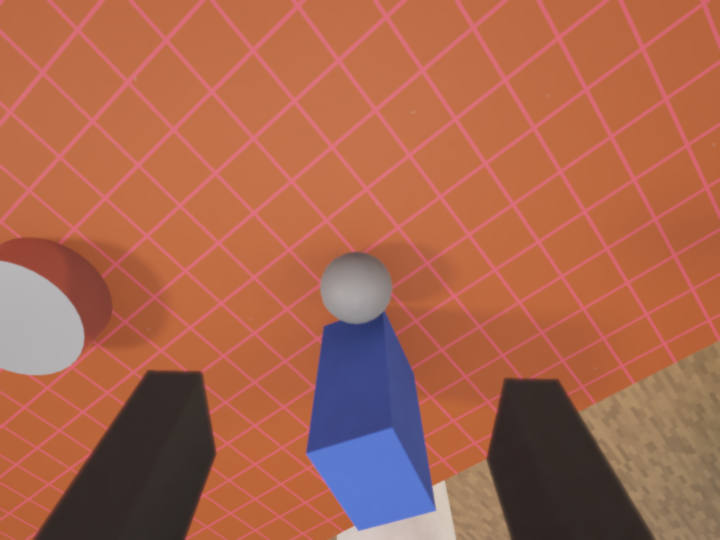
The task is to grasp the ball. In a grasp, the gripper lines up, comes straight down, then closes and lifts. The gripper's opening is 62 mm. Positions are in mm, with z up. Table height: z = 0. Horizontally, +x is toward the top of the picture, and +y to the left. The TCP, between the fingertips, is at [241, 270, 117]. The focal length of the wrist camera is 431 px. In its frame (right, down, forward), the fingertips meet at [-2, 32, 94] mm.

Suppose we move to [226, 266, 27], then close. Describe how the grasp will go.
It slips out of the fingers as they lift.

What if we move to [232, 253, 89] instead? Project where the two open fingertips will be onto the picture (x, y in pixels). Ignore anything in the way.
[305, 361] and [522, 366]

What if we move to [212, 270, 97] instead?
[248, 436] and [461, 440]

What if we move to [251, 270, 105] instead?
[219, 342] and [486, 348]

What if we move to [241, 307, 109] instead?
[64, 388] and [329, 394]

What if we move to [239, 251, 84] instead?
[315, 334] and [529, 339]
